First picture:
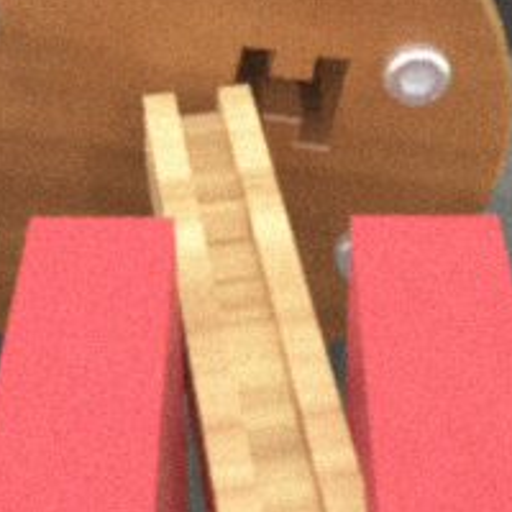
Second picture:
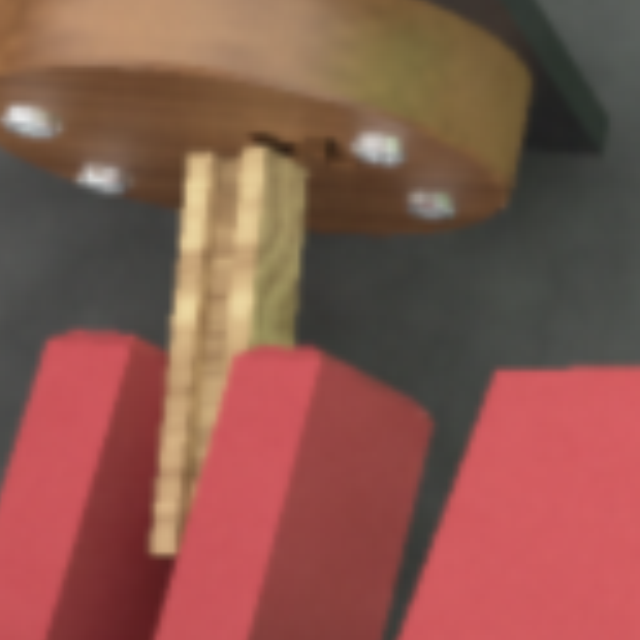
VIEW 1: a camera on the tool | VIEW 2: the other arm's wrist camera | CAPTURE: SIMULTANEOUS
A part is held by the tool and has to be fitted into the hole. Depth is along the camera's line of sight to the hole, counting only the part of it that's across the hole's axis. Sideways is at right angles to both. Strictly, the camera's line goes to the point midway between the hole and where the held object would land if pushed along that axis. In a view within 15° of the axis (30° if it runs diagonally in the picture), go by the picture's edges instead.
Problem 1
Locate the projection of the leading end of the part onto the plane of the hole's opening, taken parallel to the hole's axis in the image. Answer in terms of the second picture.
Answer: x=250, y=155
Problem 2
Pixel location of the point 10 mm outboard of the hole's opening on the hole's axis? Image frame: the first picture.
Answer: x=293, y=177
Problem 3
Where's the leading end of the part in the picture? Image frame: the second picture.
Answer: x=248, y=163
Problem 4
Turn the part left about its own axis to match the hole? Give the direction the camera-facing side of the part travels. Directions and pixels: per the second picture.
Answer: No
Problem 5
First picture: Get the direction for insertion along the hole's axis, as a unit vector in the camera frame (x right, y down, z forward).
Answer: [-0.01, -0.50, 0.86]
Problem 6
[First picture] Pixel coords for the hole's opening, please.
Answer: x=286, y=99
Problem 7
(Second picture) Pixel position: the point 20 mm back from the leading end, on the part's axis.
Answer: x=232, y=350
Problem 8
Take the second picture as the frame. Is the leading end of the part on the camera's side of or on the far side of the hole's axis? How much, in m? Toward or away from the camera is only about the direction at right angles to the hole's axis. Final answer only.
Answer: Far side, 0.0059 m
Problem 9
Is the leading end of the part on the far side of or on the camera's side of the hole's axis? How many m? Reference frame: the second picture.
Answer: Far side, 0.0059 m
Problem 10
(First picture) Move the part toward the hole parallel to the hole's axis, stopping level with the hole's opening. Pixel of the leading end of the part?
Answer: x=197, y=125
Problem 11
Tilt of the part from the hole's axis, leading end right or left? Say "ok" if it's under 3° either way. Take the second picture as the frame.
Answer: Left
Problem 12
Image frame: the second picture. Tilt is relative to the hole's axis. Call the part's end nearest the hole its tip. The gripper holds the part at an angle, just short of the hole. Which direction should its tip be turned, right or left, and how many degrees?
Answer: Right, 8 degrees
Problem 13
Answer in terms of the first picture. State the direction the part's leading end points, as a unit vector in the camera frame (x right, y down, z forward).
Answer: [-0.16, -0.53, 0.84]
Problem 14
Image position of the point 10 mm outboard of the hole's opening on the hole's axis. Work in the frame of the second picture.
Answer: x=280, y=242
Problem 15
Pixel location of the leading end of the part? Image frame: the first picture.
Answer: x=197, y=132
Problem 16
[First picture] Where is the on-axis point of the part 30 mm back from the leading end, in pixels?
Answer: x=264, y=429
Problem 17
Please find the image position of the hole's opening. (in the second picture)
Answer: x=301, y=149
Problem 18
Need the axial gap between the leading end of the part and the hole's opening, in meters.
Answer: 0.0008 m
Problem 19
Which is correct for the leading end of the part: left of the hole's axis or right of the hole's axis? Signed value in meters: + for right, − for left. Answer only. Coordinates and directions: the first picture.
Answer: -0.0073
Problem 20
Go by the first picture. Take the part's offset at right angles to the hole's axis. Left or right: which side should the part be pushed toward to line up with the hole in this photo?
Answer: right
